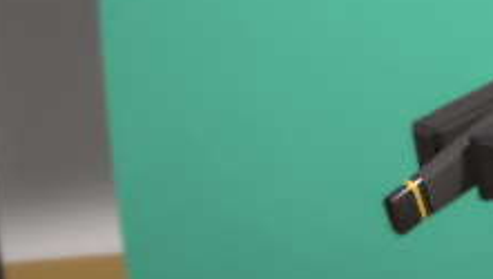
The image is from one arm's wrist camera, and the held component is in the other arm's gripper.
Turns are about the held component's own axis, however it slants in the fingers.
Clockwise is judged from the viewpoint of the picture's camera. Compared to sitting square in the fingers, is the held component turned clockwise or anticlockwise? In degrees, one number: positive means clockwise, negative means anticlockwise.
-1

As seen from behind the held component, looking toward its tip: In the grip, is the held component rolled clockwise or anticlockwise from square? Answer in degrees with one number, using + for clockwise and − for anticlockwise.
1
